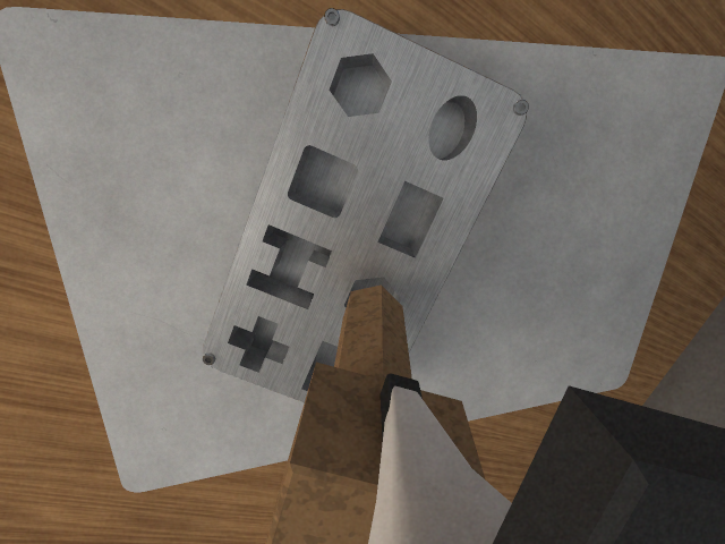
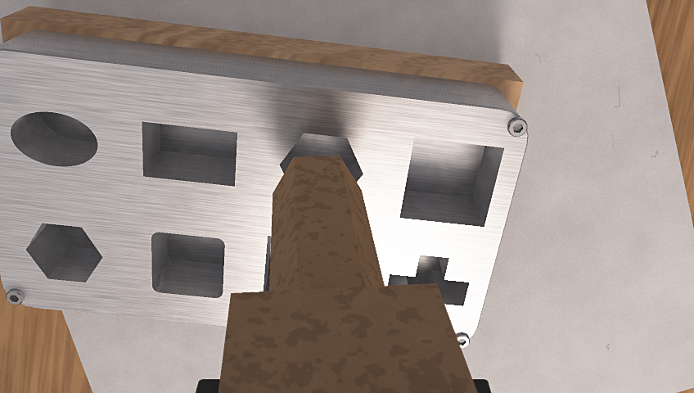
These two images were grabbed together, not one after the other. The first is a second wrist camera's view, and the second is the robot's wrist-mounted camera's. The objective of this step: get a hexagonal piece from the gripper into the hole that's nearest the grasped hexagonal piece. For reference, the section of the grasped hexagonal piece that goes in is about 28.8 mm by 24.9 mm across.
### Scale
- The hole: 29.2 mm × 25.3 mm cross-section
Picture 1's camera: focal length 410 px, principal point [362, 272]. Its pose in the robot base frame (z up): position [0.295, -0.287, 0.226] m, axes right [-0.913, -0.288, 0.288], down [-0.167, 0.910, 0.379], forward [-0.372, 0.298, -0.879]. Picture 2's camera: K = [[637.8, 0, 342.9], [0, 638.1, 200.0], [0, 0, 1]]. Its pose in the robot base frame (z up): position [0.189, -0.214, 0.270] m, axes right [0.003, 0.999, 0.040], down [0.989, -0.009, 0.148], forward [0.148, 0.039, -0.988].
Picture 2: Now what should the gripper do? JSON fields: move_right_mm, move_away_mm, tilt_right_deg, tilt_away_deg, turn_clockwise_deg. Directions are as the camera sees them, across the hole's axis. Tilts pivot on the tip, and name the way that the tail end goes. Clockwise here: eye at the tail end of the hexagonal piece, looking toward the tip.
{"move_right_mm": 0.8, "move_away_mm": -0.6, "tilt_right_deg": -5, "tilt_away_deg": 0, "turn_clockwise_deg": 7}
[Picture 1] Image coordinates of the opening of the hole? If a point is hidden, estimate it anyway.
[372, 302]
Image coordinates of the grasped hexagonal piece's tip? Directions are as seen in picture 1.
[372, 312]
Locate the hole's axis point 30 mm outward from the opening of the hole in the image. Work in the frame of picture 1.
[373, 325]
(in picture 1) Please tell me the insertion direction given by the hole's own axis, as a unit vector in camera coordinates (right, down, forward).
[0.01, -0.27, 0.96]
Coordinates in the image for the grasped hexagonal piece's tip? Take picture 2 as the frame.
[317, 191]
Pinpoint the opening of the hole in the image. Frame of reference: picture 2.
[321, 169]
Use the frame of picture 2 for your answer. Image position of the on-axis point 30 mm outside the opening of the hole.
[318, 210]
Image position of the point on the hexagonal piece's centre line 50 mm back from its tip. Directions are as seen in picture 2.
[326, 279]
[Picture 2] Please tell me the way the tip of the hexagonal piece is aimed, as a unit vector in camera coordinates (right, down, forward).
[-0.08, -0.46, 0.88]
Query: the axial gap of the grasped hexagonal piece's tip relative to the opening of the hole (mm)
16 mm
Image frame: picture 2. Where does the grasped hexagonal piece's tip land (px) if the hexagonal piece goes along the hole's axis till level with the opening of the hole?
[319, 170]
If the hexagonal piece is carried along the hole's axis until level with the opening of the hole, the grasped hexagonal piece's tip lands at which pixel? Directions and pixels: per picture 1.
[371, 300]
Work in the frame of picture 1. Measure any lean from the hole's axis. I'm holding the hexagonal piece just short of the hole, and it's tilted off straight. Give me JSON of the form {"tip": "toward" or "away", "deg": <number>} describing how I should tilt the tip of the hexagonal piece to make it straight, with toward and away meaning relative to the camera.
{"tip": "away", "deg": 4}
